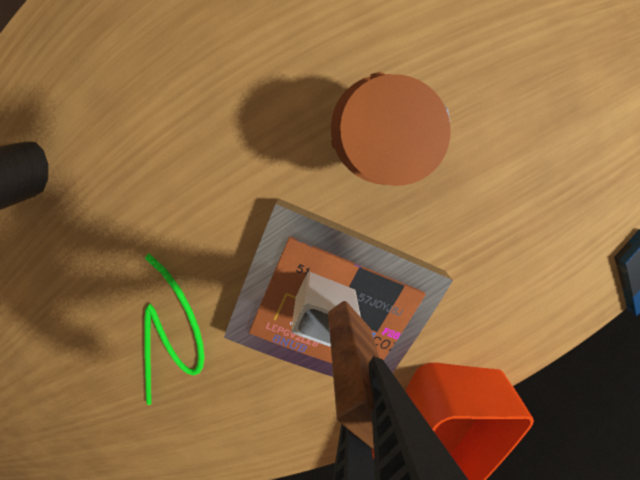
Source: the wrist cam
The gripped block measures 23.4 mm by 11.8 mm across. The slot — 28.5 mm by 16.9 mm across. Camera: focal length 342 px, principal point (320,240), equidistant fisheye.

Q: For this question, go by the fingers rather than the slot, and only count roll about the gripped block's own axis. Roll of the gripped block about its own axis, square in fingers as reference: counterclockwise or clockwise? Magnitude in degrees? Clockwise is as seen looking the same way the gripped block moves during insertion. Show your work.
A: Across its tip, its midline runs from (341,327) to (357,315)
Square in the fingers, that would run from (345,329) to (354,313)
So it's rolled about 27° clockwise
Answer: 27° clockwise
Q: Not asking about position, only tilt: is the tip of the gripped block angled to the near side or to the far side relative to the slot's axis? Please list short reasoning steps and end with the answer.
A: If it were straight, the gripped block would be seen about 33° from end-on
It's seen about 28° from end-on
Its tail end leans 33 - 28 = 5° to the near side, so its tip points to the far side
Answer: Far side
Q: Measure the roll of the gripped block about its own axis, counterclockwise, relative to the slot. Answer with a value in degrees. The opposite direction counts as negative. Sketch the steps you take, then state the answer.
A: Across its tip, its midline runs from (341,327) to (357,315)
Matched to the slot, that would run from (345,329) to (354,313)
So it's rolled about 27° clockwise
Answer: -27
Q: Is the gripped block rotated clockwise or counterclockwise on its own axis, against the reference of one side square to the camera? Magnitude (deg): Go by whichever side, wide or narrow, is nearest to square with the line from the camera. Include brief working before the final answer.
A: Across its tip, its midline runs from (341,327) to (357,315)
Square to the camera, that would run from (339,323) to (359,319)
So it's rolled about 27° counterclockwise
Answer: 27° counterclockwise
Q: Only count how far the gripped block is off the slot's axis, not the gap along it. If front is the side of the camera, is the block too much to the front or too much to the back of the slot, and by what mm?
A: Too much to the front, 6.1 mm.
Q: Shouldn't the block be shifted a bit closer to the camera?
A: No
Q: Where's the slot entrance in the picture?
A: (326,328)
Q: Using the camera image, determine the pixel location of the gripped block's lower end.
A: (349,321)
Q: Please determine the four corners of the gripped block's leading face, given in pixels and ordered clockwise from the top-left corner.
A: (328,312), (344,300), (370,330), (354,341)
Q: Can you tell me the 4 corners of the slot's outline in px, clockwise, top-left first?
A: (307,306), (357,325), (343,348), (295,331)
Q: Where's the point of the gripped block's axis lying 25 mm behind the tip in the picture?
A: (355,347)
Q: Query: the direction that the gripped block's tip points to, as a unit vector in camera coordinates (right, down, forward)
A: [-0.01, -0.24, 0.97]
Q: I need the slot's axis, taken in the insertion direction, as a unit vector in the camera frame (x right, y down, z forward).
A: [0.00, -0.32, 0.95]
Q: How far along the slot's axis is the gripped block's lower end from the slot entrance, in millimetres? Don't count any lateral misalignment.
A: 4.8 mm
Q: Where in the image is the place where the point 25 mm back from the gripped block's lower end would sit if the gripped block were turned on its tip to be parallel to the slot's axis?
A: (353,351)
